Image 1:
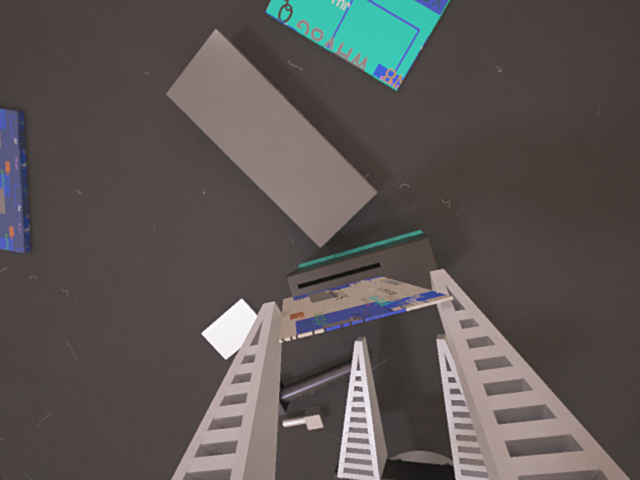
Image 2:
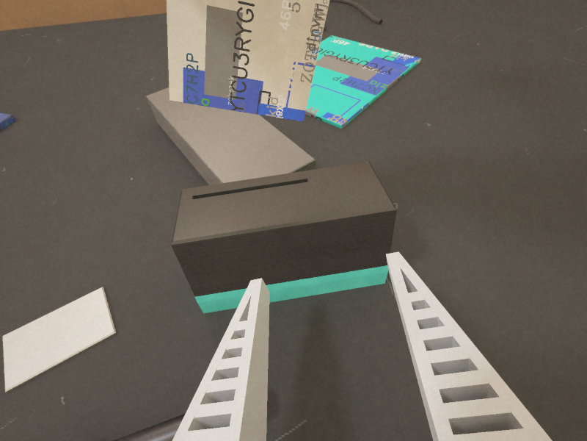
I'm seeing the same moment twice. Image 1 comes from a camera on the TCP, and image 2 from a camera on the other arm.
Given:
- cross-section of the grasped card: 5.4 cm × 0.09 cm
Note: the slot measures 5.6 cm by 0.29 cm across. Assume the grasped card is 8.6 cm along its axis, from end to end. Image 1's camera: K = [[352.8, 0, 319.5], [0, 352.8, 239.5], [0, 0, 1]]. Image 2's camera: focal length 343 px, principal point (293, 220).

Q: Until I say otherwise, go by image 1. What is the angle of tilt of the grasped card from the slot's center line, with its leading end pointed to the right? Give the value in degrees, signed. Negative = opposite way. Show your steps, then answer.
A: Leading end at (332, 288)
50 mm back along its center line: (348, 301)
If it were straight, that would be at (315, 313)
The difference has a component of 32.3 px to the right
At about 2.48 px/mm, that's 32.3 / 2.48 = 13.0 mm
Its rear end leans asin(13.0 / 50) = 15° that way, so its leading end points to the left
Answer: -15

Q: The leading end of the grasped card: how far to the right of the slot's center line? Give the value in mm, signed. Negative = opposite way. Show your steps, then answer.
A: Leading end at (332, 288), slot at (338, 276)
Gap along the axis ≈ 39.0 mm
Pushed straight in, it lands at (341, 275)
Its miss has a component of 2.8 px to the right
Scale that way ≈ 1.53 px/mm
Offset = 2.8 / 1.53 = 1.8 mm
Answer: 1.8

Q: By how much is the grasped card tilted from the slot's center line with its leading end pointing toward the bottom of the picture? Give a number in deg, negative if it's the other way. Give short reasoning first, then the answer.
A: Leading end at (332, 288)
50 mm back along its center line: (348, 301)
If it were straight, that would be at (315, 313)
The difference has a component of 12.5 px toward the top of the picture
At about 2.46 px/mm, that's 12.5 / 2.46 = 5.1 mm
Its rear end leans asin(5.1 / 50) = 6° that way, so its leading end points toward the bottom of the picture
Answer: 6

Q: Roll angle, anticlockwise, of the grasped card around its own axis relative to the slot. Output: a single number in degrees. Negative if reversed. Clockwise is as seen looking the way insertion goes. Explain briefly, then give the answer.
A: Across its leading end, its midline runs from (286, 299) to (377, 277)
Matched to the slot, that would run from (286, 302) to (377, 274)
So it's rolled about 4° clockwise
Answer: -4

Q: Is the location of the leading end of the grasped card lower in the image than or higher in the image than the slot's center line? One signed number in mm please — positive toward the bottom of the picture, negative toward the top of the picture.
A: -0.2

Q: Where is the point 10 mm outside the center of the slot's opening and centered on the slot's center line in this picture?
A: (336, 278)

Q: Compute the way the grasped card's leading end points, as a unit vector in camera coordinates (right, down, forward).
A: [-0.09, 0.03, 1.00]

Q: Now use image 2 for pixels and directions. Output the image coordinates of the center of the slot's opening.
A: (250, 188)

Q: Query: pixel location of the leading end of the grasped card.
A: (238, 111)

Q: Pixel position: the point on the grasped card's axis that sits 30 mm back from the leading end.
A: (246, 29)

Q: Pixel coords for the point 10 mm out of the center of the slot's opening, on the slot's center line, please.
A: (246, 171)

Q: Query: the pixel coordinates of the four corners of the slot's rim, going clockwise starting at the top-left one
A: (193, 195), (307, 178), (308, 181), (192, 199)

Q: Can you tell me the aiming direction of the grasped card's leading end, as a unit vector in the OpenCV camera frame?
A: [-0.19, 0.77, 0.61]

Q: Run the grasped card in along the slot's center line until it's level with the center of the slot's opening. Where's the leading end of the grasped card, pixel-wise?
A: (254, 188)
